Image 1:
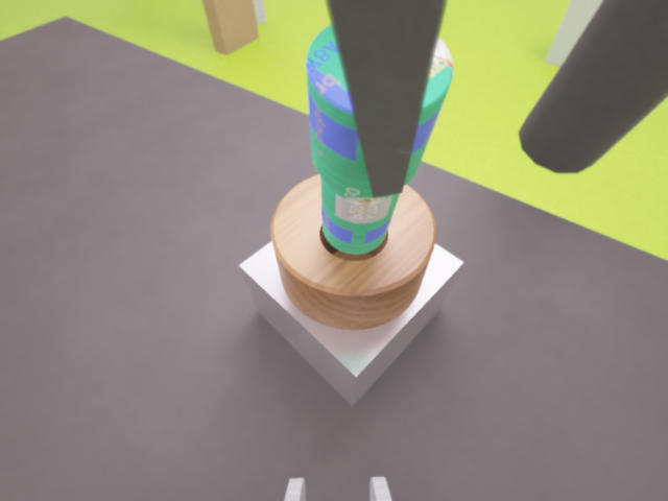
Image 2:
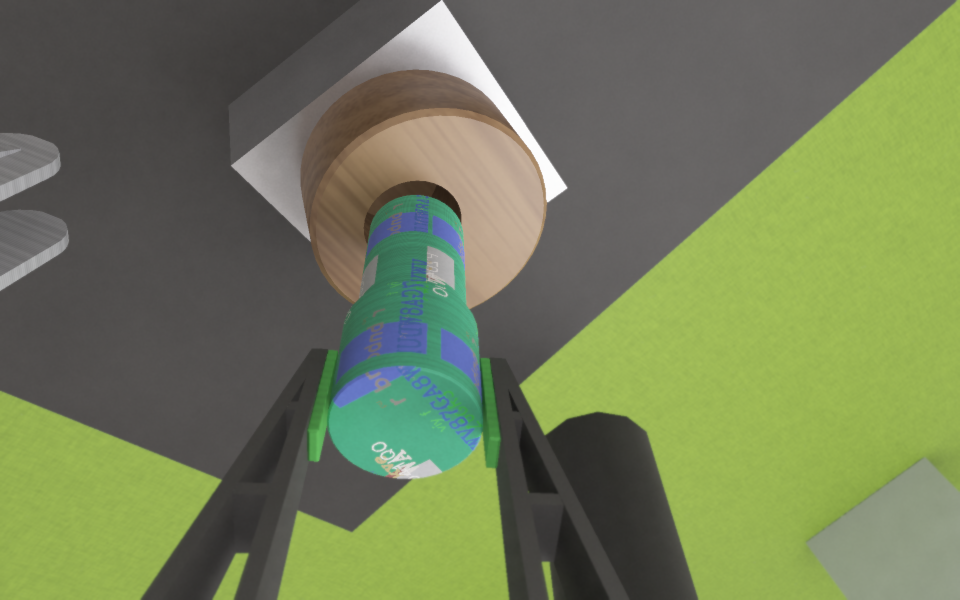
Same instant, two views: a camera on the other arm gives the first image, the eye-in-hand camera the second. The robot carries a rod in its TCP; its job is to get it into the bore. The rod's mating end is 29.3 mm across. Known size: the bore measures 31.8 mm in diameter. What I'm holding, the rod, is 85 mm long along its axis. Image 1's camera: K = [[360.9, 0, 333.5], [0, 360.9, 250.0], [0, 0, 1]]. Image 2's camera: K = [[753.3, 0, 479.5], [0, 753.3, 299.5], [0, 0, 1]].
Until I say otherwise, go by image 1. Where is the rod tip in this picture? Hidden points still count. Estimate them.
(354, 225)
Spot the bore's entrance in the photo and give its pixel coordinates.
(353, 232)
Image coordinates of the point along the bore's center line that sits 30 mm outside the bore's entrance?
(356, 184)
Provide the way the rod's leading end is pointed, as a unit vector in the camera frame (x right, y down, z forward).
[-0.02, 0.39, 0.92]
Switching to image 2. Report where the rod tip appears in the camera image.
(416, 233)
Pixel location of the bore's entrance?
(413, 225)
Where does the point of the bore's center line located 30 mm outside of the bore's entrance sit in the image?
(434, 277)
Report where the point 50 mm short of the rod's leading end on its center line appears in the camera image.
(411, 330)
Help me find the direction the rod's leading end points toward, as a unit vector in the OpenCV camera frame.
[-0.04, -0.58, 0.82]
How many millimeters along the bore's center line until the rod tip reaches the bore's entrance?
5 mm
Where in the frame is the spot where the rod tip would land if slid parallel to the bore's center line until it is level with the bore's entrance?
(413, 226)
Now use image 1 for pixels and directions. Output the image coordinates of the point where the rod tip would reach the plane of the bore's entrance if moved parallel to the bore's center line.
(354, 232)
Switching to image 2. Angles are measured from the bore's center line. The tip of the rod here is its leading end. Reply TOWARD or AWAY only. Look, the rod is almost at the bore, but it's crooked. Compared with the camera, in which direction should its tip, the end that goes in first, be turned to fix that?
TOWARD
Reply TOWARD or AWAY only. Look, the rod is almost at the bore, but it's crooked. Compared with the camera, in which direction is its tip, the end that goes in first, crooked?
AWAY
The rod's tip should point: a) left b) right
a
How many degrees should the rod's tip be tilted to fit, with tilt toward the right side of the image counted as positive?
-13°
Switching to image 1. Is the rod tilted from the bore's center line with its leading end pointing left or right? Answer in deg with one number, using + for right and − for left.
-3
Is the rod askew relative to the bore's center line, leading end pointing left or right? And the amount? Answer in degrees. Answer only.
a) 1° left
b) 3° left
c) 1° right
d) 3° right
b
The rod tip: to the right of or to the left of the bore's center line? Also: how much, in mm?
0 mm
